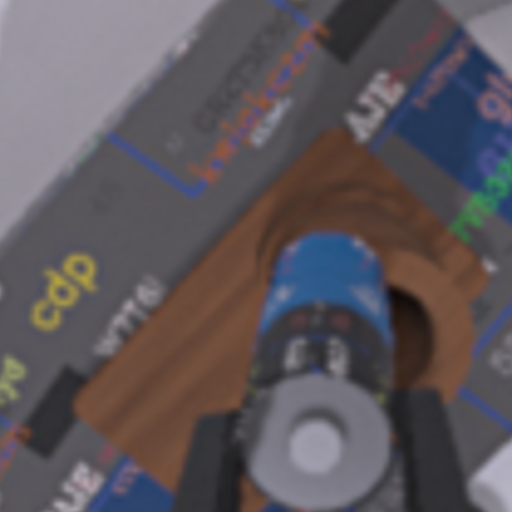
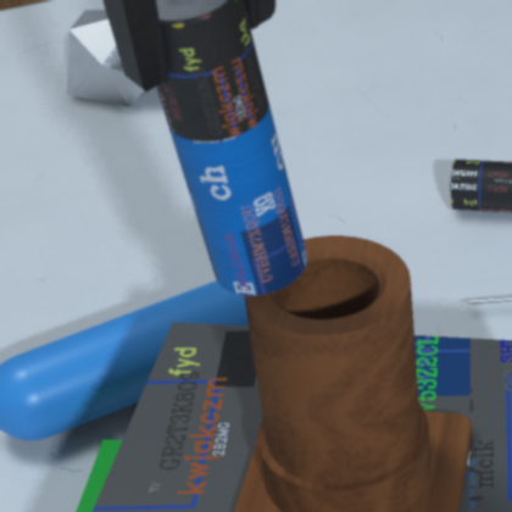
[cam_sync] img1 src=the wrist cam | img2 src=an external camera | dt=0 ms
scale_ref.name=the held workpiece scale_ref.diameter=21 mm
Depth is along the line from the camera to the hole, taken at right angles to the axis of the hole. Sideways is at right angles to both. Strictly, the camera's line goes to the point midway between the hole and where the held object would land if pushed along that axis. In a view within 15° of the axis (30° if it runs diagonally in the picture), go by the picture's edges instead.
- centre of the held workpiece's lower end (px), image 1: (328, 287)
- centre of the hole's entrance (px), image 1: (377, 344)
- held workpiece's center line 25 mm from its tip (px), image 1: (325, 331)
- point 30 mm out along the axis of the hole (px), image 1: (402, 400)
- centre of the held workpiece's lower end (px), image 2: (261, 264)
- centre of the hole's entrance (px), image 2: (327, 283)
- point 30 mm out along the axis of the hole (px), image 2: (315, 170)
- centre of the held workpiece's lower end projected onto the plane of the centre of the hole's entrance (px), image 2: (262, 274)
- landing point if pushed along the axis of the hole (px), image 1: (327, 284)

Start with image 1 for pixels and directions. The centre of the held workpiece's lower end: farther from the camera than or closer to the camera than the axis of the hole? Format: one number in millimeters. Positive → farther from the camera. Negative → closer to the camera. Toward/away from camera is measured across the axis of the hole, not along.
-14.6

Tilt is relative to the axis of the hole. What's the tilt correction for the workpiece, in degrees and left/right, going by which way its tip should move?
7° left

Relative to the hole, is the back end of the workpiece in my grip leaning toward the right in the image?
No
